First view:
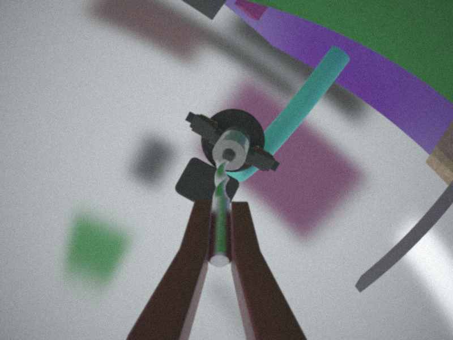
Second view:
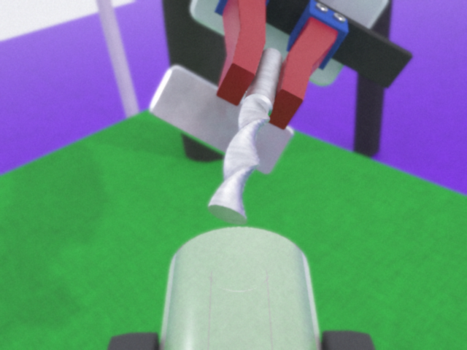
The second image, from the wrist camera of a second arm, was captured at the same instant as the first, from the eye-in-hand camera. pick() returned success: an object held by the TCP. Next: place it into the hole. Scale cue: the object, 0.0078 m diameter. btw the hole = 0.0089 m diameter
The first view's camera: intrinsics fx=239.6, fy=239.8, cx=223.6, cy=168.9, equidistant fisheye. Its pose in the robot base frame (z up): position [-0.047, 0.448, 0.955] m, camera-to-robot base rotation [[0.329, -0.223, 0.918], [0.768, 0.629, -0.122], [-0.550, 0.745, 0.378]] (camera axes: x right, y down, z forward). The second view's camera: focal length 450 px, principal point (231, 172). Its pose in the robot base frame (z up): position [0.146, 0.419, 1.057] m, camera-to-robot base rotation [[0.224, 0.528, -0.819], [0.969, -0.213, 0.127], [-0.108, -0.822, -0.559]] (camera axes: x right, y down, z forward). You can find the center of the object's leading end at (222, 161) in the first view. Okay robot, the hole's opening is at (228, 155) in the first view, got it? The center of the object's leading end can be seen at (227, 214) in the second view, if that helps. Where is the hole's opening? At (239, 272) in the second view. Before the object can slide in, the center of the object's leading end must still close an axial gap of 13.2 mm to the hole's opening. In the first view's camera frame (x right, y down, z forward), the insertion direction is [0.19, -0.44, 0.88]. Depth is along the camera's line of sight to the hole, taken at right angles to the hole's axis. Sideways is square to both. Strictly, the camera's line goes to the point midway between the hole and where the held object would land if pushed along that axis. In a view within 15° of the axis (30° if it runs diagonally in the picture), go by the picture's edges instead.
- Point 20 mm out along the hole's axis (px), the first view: (222, 169)
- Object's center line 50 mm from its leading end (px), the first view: (220, 214)
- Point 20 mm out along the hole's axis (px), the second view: (237, 187)
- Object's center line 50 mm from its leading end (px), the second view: (260, 94)
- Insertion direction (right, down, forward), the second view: [0.00, 0.65, -0.76]
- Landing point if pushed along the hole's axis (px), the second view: (226, 274)
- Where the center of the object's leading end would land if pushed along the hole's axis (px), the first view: (226, 153)

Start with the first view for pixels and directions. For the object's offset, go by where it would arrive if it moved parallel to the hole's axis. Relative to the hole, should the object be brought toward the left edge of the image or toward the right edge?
It should be brought toward the right edge.

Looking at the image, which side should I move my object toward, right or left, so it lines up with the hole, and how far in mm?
Right, 1.9 mm

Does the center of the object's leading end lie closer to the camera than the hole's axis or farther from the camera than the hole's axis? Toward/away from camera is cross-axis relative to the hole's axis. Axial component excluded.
Closer

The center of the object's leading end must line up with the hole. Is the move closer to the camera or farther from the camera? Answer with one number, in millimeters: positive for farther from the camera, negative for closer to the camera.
0.7

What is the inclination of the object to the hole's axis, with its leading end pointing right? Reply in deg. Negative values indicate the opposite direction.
-10

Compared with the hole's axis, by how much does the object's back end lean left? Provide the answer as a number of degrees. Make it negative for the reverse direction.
-10
